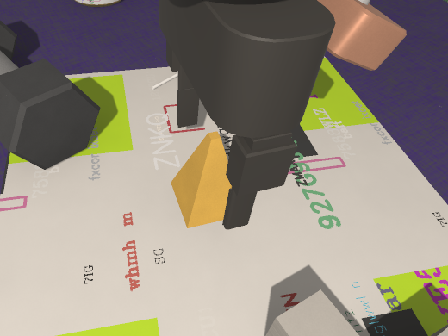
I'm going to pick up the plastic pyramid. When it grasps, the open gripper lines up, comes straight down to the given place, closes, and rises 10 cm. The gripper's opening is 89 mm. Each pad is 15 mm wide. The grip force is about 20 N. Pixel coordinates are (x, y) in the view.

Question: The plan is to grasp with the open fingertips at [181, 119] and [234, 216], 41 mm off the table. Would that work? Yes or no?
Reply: Yes
